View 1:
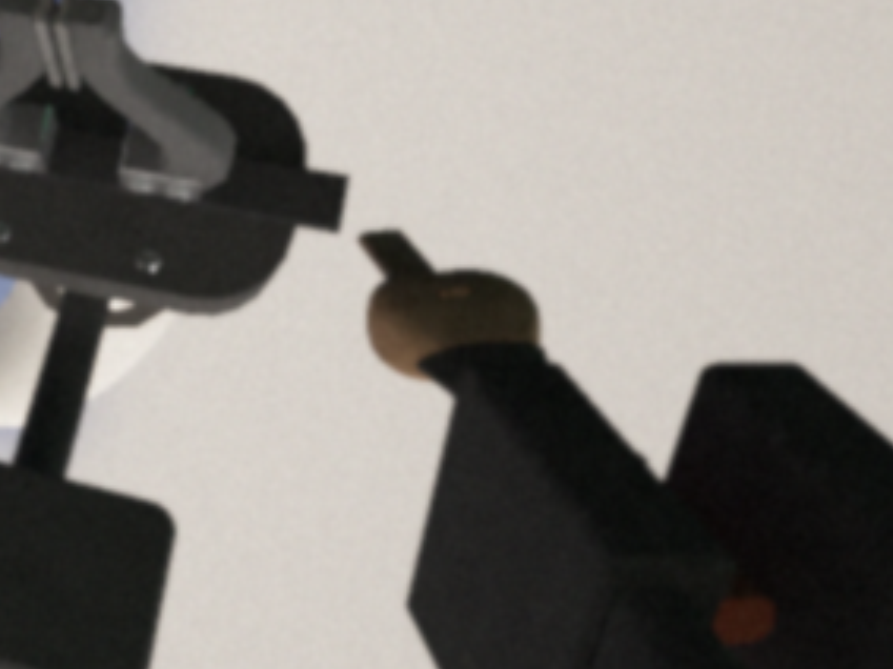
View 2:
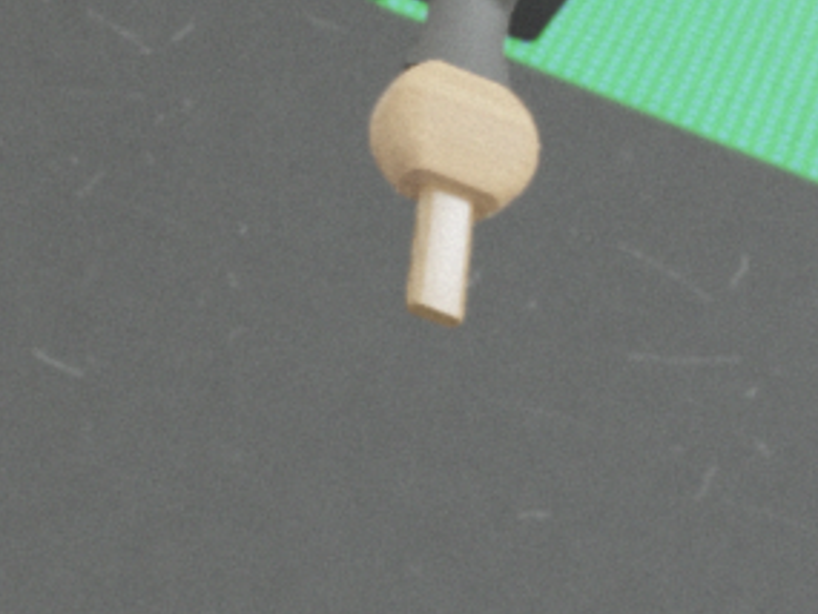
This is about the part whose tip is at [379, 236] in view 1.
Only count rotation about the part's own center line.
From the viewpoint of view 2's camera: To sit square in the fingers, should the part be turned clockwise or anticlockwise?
Anticlockwise
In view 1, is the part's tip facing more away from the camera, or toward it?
Away
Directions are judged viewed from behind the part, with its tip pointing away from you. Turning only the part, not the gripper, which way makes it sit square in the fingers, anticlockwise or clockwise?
Clockwise
